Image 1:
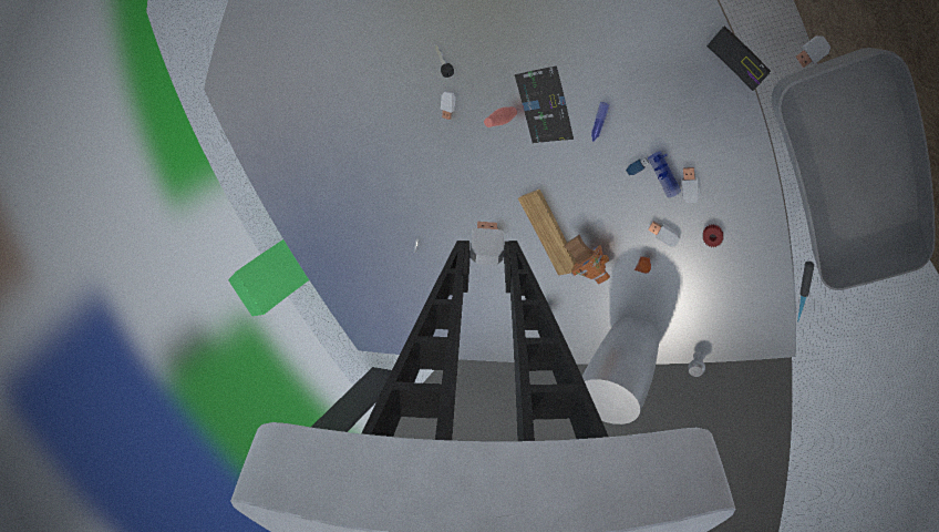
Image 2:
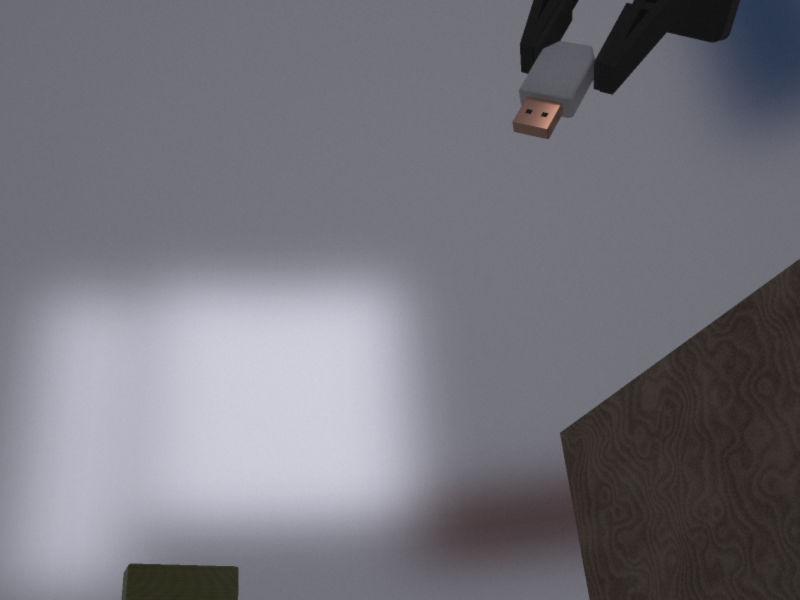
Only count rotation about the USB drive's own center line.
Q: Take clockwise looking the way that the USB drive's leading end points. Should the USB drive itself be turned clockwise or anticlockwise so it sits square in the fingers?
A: anticlockwise
